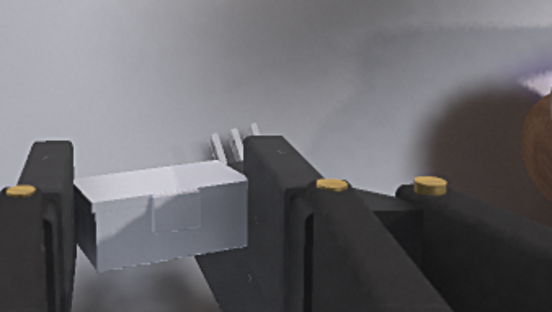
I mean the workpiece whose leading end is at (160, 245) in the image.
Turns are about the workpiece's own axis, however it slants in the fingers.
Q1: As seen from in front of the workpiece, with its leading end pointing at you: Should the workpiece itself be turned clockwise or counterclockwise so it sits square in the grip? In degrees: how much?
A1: 19° counterclockwise
